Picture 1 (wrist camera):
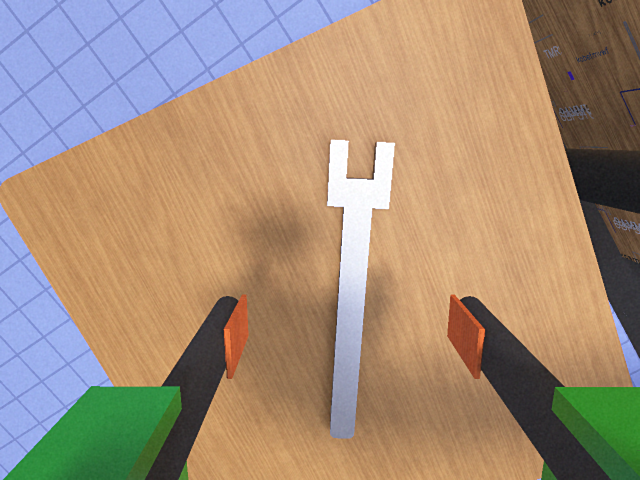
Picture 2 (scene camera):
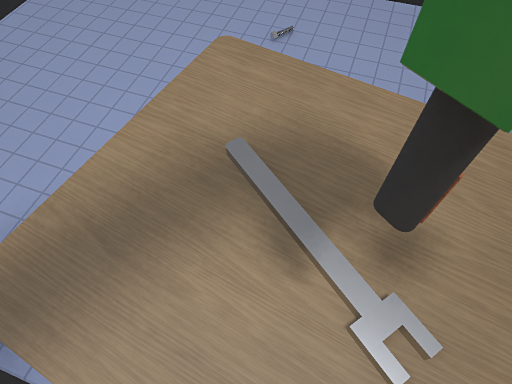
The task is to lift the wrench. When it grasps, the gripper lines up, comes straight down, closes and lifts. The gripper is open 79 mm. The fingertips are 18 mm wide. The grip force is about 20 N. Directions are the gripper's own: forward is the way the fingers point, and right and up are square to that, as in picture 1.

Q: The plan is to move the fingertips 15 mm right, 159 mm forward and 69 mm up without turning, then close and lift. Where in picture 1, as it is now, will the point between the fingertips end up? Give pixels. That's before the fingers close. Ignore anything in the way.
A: (357, 137)

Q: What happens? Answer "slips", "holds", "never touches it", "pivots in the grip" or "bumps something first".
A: pivots in the grip

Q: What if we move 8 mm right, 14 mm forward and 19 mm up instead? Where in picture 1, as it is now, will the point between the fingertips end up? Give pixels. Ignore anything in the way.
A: (365, 259)

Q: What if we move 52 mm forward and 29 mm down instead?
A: (341, 325)

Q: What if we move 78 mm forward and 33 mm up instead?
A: (340, 203)

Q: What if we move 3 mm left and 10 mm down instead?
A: (339, 337)

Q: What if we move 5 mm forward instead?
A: (347, 310)

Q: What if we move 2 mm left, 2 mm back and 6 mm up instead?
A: (342, 302)

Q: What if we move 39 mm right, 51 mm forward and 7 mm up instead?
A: (418, 261)

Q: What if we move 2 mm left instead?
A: (343, 315)
